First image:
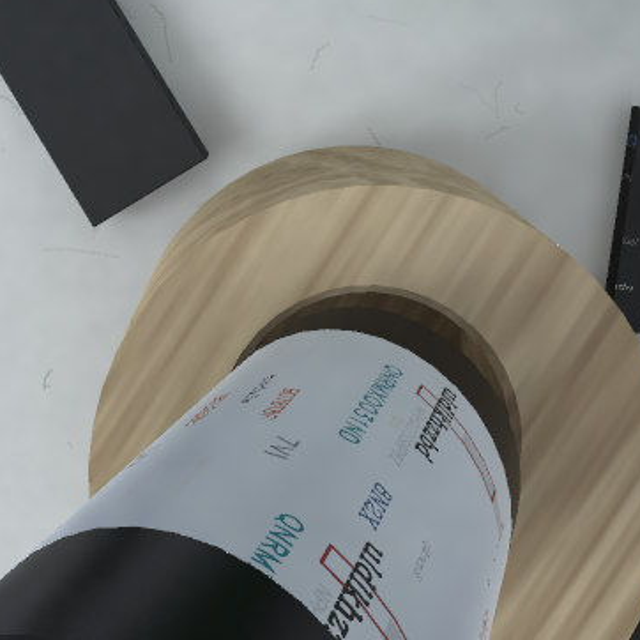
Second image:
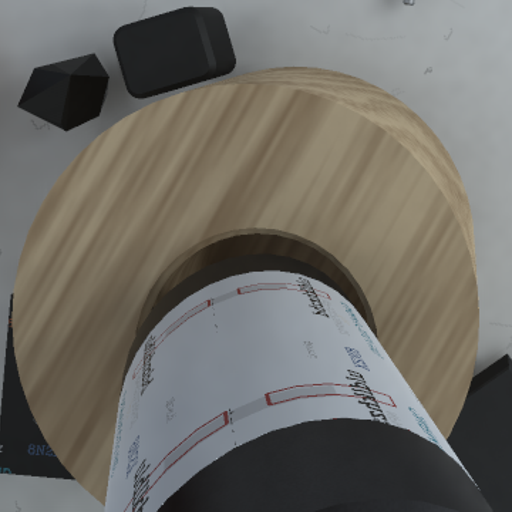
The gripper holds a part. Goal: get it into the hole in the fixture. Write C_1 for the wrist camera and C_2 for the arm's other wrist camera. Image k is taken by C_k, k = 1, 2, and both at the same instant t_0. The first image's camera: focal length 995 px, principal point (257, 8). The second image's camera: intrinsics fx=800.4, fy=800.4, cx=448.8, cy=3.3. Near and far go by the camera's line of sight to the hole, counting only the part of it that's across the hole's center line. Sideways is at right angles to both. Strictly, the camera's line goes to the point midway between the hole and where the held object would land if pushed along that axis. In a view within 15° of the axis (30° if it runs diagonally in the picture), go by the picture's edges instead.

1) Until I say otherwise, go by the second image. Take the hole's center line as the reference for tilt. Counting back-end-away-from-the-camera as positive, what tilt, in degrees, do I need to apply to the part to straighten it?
12 degrees
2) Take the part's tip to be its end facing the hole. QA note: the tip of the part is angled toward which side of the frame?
Left
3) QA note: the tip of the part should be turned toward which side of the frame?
Right
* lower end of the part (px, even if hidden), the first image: (370, 451)
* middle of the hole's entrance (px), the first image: (368, 437)
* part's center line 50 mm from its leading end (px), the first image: (288, 588)
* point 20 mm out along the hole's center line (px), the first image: (379, 482)
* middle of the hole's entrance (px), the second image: (256, 350)
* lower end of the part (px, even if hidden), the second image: (249, 371)
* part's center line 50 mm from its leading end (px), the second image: (274, 476)
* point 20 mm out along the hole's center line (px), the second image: (234, 386)
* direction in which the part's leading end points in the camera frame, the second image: [-0.33, 0.04, 0.94]
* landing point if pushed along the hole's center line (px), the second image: (258, 354)
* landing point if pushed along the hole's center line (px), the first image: (365, 432)
